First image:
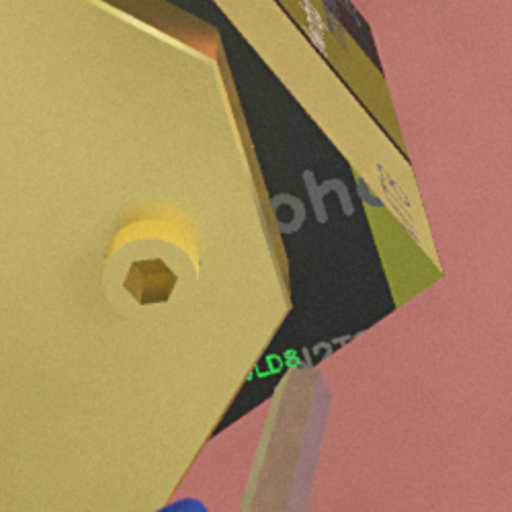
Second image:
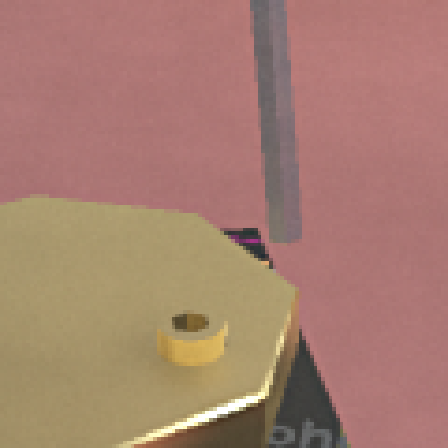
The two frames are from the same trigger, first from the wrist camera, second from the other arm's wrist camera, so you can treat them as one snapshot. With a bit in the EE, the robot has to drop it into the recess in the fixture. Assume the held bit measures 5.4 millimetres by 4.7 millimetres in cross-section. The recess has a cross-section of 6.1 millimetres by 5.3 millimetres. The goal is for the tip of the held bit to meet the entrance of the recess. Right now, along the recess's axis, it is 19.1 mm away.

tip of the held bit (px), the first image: [303, 390]
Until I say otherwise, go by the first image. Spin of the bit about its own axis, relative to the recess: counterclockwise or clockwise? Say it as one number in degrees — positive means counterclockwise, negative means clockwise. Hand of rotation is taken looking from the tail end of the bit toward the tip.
-10
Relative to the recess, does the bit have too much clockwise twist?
Yes.
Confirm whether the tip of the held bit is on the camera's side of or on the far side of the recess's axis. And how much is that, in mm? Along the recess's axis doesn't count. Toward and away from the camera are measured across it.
0.8 mm to the far side
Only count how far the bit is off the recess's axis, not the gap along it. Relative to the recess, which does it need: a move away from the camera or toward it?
toward
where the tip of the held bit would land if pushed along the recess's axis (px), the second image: [281, 352]
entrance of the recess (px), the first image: [150, 281]
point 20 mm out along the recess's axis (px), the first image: [138, 387]
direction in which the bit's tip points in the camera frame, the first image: [0.17, -0.13, 0.98]
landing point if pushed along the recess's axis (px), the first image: [294, 289]
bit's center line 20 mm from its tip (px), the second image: [275, 99]
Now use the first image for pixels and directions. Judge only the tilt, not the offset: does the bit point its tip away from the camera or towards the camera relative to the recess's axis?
away
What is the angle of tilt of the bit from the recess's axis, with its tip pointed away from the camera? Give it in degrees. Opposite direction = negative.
7
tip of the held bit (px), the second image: [285, 238]
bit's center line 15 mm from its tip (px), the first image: [283, 470]
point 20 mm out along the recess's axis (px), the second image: [190, 204]
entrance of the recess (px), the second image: [190, 322]
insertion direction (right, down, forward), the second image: [0.00, 0.92, 0.38]
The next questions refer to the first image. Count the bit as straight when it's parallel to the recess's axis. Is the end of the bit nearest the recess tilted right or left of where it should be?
right
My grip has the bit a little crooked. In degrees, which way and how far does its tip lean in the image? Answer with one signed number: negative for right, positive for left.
-10°
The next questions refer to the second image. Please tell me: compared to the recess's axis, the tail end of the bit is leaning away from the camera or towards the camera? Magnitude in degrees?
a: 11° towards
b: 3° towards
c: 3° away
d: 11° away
d
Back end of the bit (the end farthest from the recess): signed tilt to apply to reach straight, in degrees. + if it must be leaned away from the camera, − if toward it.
-11°
